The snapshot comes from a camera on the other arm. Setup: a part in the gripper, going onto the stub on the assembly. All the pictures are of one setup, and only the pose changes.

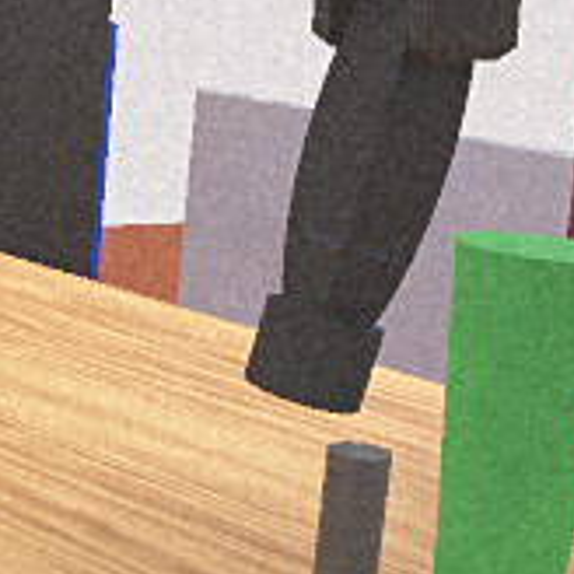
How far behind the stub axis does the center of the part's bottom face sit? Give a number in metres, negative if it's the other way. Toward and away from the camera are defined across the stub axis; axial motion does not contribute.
0.0088

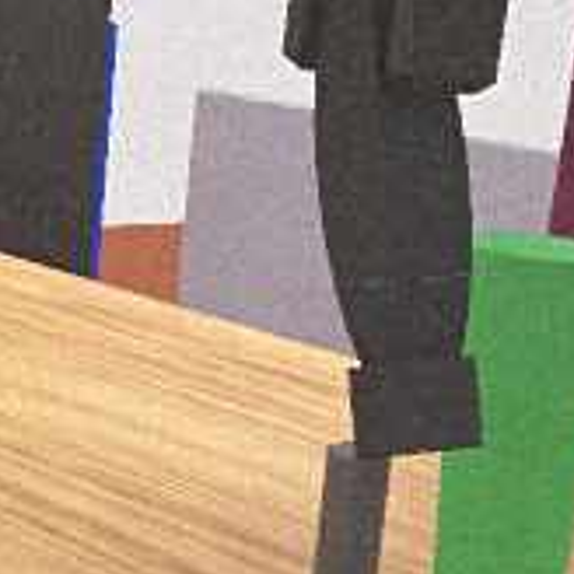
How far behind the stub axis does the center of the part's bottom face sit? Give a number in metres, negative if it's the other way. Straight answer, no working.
-0.0079

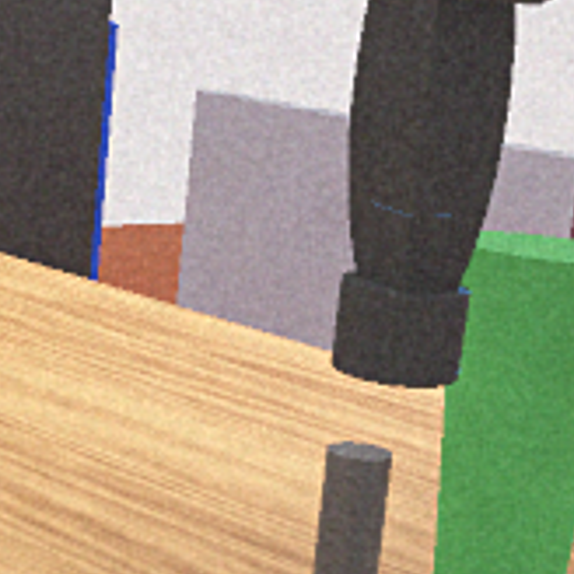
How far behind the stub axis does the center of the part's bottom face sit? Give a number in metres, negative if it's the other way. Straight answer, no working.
-0.0036

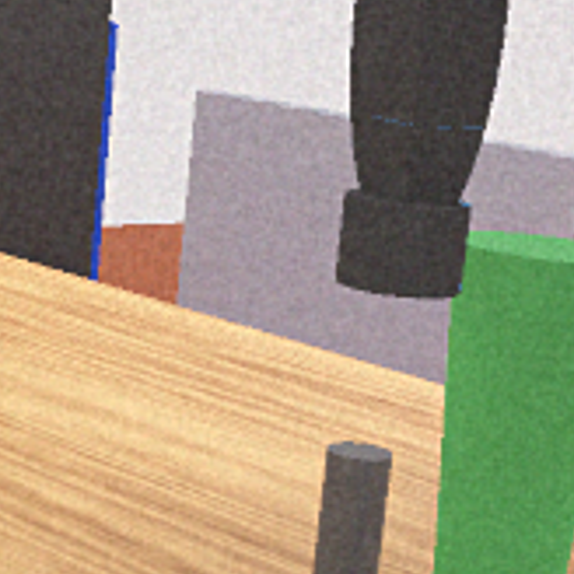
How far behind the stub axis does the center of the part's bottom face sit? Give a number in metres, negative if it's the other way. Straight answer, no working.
0.0029

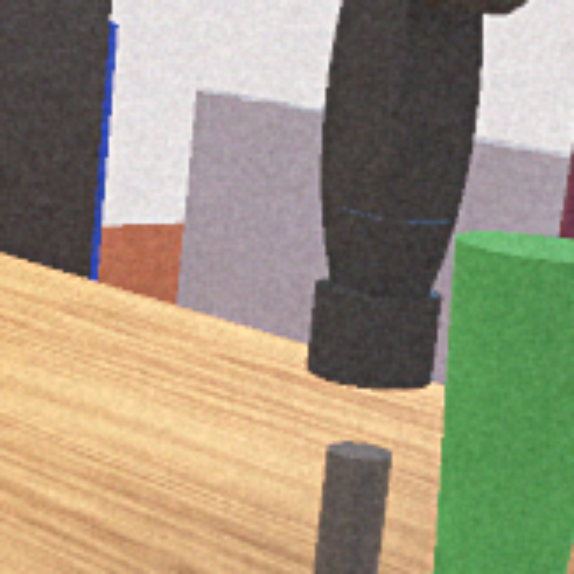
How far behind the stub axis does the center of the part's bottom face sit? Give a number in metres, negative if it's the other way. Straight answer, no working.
0.0000

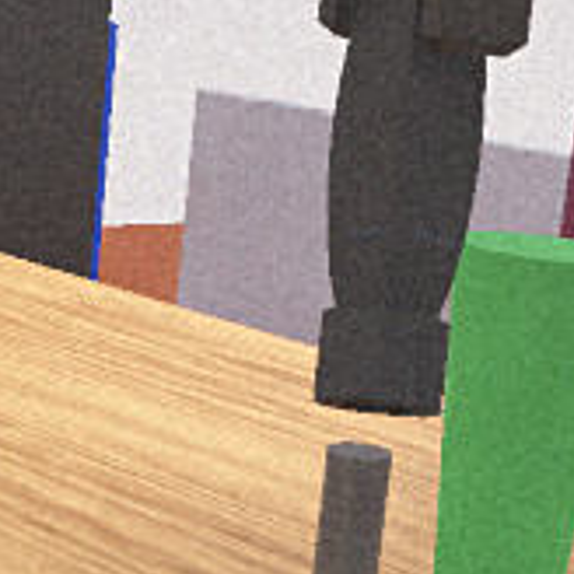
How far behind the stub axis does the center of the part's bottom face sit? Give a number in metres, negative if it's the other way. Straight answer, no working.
-0.0082

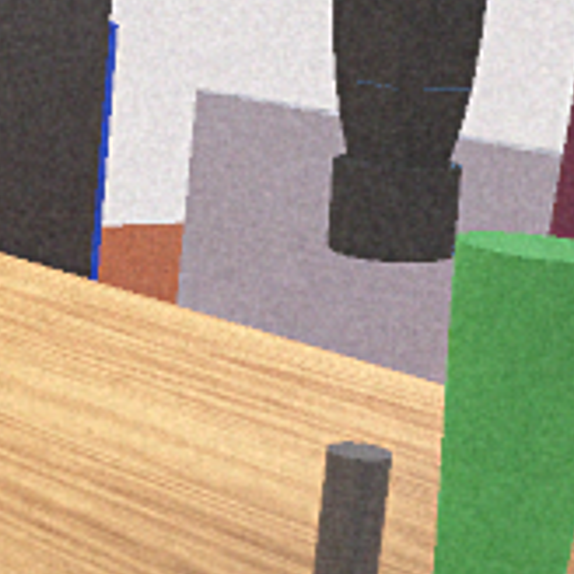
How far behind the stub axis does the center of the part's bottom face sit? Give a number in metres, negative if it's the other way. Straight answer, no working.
0.0016

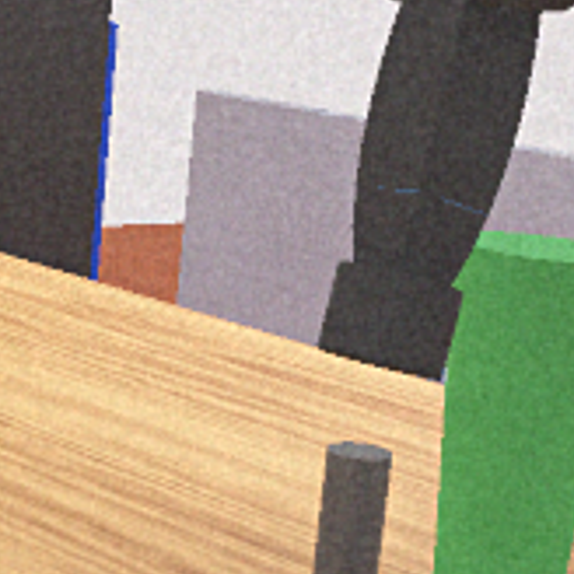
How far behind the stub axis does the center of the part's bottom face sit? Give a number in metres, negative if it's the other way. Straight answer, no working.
-0.0061
